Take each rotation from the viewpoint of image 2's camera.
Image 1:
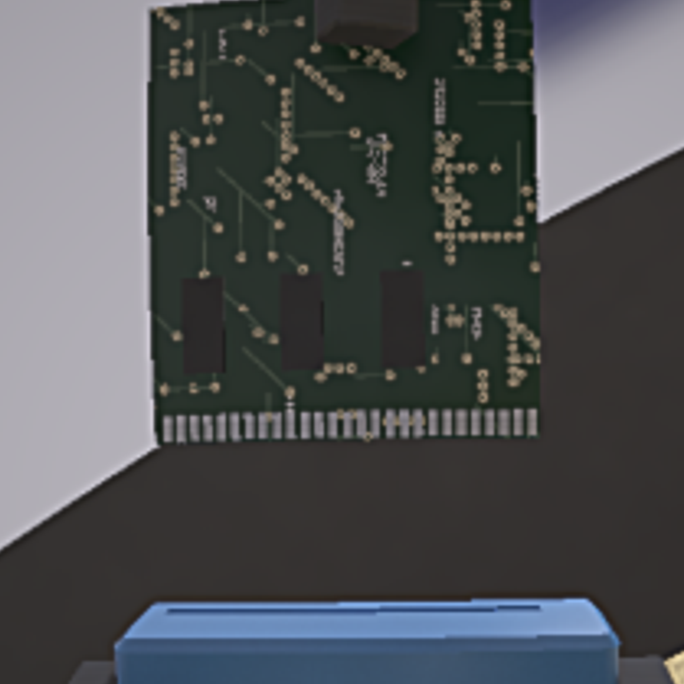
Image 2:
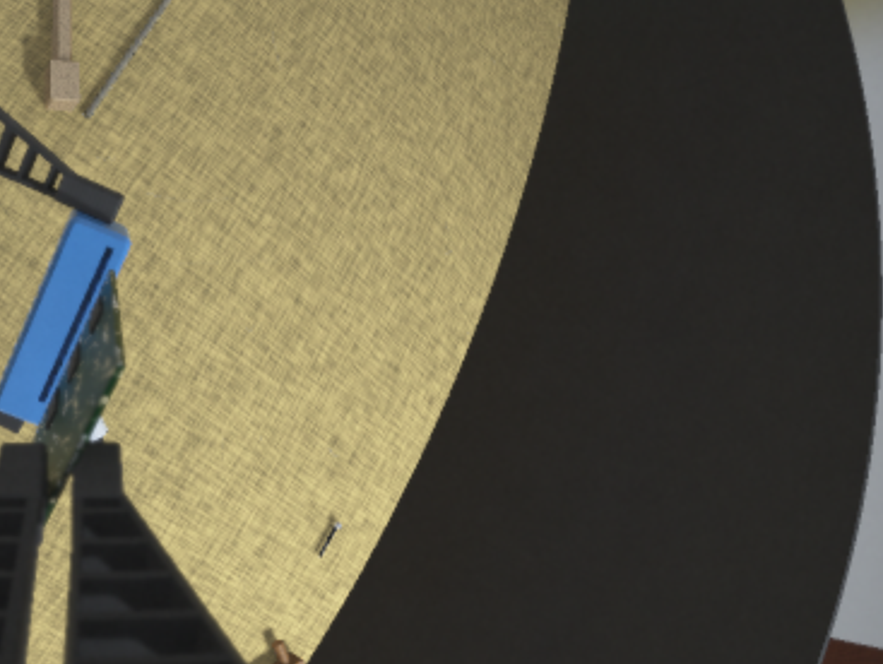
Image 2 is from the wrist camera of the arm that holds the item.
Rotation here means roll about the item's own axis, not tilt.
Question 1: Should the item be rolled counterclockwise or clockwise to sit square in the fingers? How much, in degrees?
counterclockwise, 24°
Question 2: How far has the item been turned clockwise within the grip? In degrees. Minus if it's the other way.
24
